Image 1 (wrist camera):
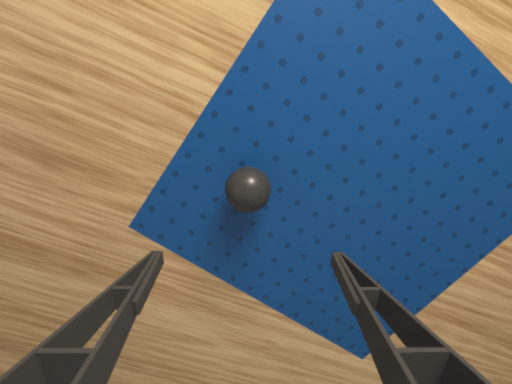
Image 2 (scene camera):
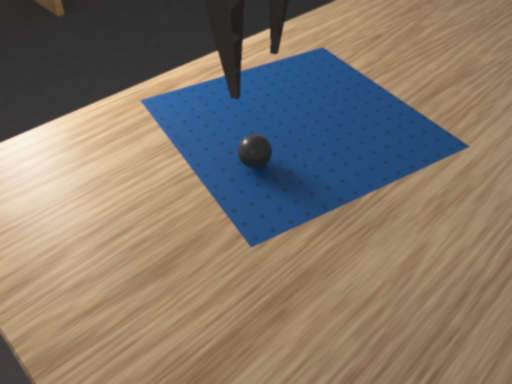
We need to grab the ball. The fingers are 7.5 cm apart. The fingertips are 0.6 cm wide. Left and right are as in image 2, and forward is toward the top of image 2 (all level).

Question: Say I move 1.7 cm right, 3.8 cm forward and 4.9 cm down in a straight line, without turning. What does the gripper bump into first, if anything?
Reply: Nothing
